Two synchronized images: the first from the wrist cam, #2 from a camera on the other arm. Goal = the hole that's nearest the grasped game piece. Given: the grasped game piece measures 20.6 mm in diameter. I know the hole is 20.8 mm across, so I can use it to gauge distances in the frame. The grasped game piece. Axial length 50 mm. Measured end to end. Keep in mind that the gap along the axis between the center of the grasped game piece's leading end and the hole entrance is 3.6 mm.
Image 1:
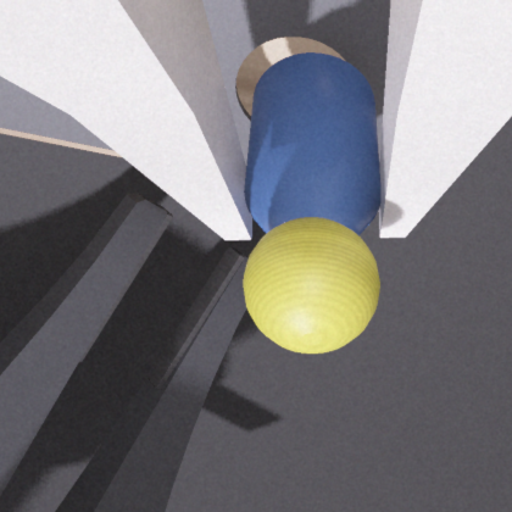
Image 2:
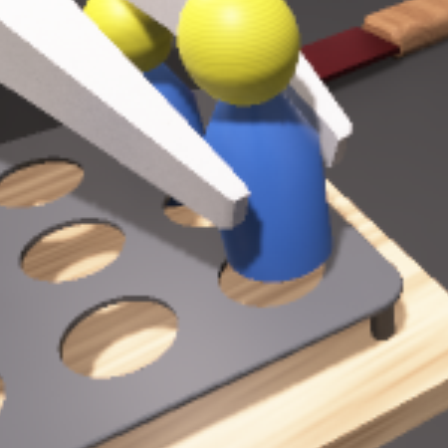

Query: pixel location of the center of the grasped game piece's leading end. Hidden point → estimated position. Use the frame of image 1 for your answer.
[314, 105]
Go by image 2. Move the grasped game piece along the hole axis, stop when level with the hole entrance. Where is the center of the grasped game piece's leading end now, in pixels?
[283, 263]
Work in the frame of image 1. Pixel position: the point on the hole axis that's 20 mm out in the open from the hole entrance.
[294, 169]
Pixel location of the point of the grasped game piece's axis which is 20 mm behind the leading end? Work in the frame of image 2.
[262, 159]
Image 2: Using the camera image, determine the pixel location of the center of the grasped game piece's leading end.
[280, 249]
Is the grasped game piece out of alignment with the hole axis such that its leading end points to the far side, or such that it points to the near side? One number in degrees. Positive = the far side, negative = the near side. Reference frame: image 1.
0
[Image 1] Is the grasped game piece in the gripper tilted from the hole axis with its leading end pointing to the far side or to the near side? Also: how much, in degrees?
0°
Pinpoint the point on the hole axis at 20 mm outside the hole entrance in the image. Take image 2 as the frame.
[252, 183]
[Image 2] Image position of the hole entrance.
[271, 270]
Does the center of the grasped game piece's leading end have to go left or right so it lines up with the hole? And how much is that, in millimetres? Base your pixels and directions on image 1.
Left, 3 mm
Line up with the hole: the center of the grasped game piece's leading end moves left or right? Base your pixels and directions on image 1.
Left
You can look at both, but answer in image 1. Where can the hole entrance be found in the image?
[297, 92]
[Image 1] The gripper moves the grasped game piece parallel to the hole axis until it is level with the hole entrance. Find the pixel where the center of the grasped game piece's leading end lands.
[314, 93]
